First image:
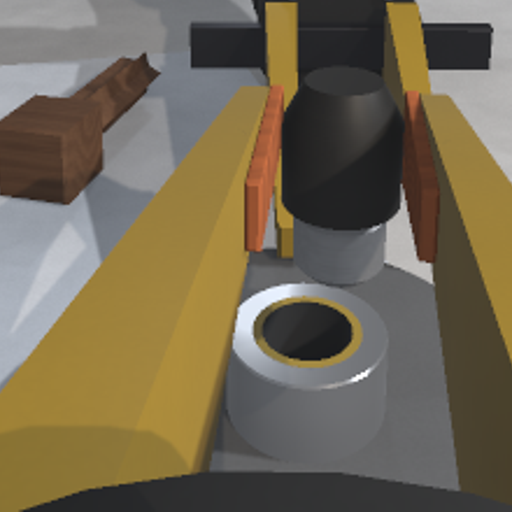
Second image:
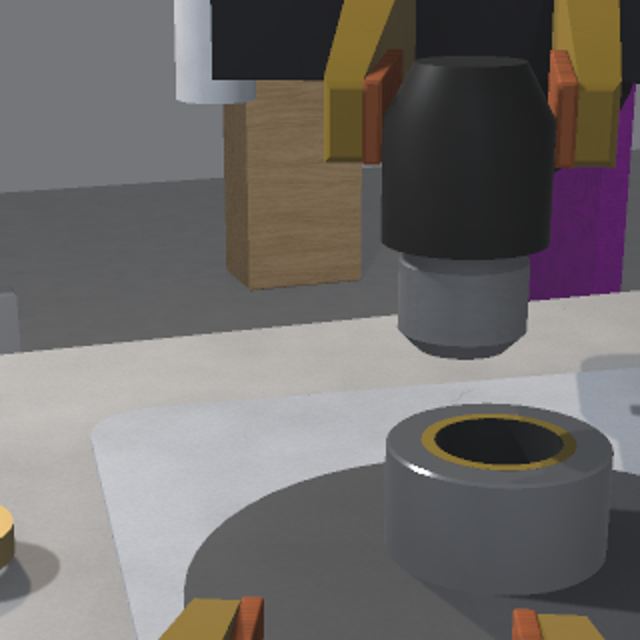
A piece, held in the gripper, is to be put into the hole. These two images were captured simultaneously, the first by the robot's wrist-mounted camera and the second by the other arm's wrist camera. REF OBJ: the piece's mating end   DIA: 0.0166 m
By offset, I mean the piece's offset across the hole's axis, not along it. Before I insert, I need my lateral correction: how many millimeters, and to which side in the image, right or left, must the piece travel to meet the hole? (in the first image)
5.3 mm, left
